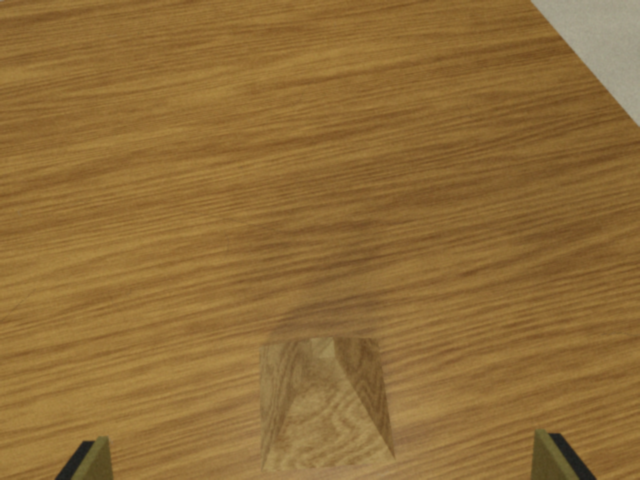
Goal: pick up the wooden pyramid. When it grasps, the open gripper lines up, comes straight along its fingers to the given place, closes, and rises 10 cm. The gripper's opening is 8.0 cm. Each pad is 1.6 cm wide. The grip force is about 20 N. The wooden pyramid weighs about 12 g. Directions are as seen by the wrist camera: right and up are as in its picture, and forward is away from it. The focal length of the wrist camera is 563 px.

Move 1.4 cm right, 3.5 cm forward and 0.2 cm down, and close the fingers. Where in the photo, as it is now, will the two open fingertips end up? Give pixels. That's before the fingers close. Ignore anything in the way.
(217, 424) and (533, 419)

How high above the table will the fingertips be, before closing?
1.9 cm

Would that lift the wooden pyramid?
No
